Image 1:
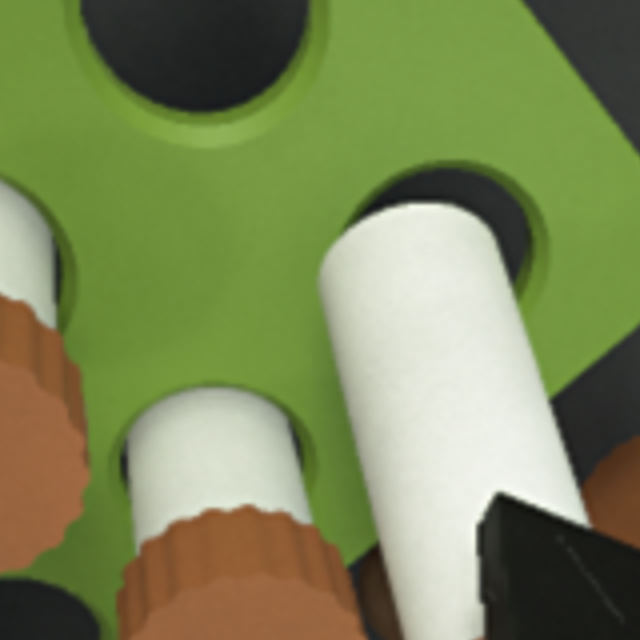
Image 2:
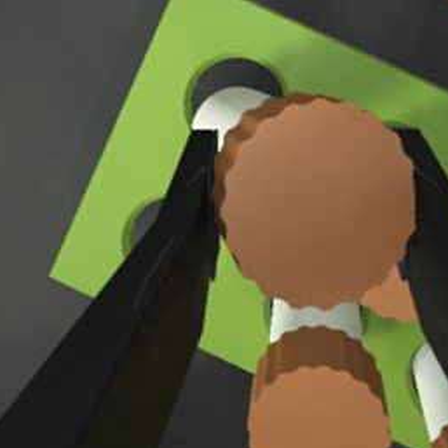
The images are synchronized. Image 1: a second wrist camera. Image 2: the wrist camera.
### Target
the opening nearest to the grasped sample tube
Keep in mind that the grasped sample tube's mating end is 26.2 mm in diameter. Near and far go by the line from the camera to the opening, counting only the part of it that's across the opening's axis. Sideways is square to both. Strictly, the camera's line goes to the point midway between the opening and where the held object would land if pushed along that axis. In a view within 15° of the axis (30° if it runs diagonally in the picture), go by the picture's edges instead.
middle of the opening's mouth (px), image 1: (443, 269)
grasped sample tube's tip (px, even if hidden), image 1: (407, 270)
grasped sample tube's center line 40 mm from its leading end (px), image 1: (473, 498)
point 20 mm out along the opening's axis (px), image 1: (474, 337)
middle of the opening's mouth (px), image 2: (237, 105)
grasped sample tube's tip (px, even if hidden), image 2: (236, 131)
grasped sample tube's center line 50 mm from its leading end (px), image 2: (275, 163)
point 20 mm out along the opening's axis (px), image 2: (228, 125)
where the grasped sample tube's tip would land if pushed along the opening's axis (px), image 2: (238, 127)
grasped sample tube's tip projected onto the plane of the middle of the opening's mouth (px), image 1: (401, 256)

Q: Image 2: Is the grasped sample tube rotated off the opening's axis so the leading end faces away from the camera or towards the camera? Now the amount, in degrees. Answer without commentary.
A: away, 15.1 degrees

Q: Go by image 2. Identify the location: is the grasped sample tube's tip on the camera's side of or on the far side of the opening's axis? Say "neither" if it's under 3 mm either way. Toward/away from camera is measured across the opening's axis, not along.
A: far side

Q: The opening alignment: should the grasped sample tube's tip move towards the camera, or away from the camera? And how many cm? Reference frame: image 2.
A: towards, 0.61 cm

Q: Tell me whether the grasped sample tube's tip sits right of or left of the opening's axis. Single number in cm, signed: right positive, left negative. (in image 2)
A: +0.28

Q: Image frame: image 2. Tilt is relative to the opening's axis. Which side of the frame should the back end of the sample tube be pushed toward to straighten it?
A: Left

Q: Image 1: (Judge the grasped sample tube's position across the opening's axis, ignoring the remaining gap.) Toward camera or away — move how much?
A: 4.7 mm away from the camera.

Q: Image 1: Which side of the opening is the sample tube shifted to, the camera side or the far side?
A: The camera side, 4.7 mm.
